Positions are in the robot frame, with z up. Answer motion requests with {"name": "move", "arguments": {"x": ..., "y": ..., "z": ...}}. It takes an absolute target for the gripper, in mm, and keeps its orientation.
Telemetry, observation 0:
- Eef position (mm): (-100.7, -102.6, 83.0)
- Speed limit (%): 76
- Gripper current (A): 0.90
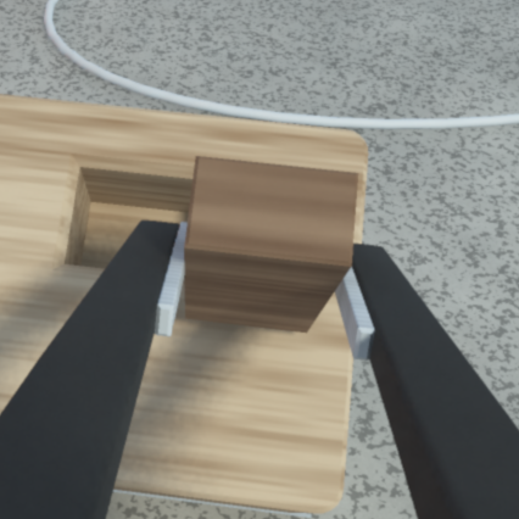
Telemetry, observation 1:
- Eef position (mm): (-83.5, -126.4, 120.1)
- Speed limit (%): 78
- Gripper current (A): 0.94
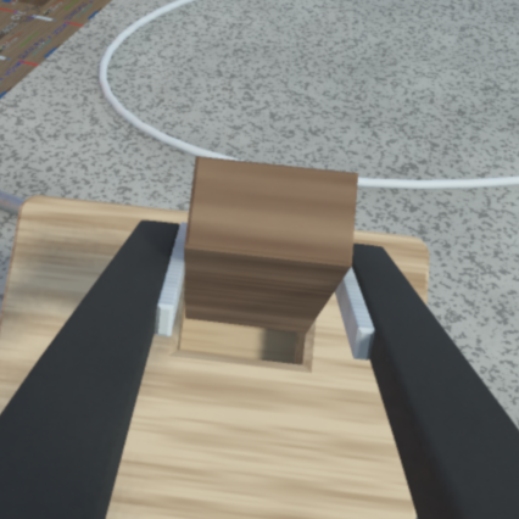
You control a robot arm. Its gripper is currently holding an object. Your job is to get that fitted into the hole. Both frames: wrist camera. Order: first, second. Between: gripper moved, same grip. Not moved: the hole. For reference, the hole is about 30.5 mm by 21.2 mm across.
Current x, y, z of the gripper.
(-83.5, -126.4, 120.1)
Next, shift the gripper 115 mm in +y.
{"name": "move", "arguments": {"x": -83.5, "y": -11.4, "z": 120.1}}
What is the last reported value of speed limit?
78%
